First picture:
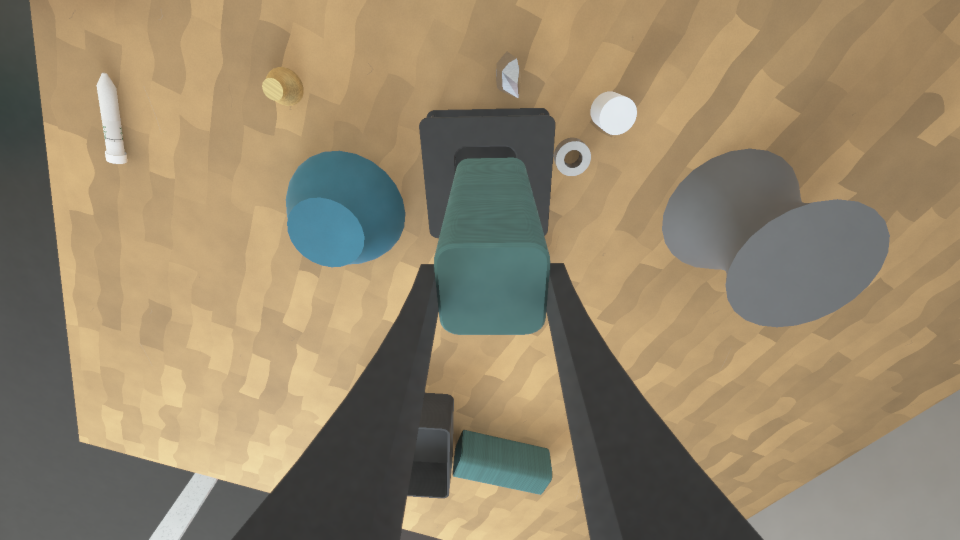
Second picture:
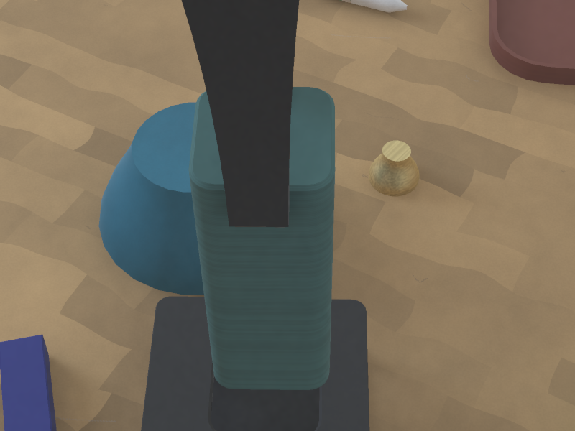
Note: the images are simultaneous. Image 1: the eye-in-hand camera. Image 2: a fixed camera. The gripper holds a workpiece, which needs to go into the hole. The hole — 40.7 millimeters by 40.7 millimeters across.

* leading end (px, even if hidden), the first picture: [491, 191]
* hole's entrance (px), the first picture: [486, 177]
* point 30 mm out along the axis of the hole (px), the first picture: [485, 192]
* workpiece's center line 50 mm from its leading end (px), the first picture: [491, 227]
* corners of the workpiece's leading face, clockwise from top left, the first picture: [457, 160], [524, 158], [521, 220], [461, 221]
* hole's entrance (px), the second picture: [266, 388]
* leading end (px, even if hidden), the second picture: [272, 342]
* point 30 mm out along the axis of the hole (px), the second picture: [264, 344]
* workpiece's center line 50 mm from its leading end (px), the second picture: [268, 256]
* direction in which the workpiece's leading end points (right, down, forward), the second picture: [0.01, 0.64, 0.77]
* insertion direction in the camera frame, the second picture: [0.00, 0.64, 0.77]
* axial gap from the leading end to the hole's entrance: 37.2 mm
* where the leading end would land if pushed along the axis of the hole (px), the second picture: [273, 396]
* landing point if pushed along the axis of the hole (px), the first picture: [491, 173]
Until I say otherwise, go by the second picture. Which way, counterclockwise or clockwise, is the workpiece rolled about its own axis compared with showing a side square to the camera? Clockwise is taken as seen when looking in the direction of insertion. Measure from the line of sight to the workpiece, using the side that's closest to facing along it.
clockwise
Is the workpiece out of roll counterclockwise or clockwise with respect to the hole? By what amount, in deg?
0 degrees
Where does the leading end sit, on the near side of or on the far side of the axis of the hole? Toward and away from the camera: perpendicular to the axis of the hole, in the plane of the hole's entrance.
near side
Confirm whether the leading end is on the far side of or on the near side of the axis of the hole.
near side
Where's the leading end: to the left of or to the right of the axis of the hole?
right
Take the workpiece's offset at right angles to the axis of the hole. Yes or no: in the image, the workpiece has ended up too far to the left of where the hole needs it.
No
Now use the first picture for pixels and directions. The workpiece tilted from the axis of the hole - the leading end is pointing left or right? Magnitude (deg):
left, 1 degree
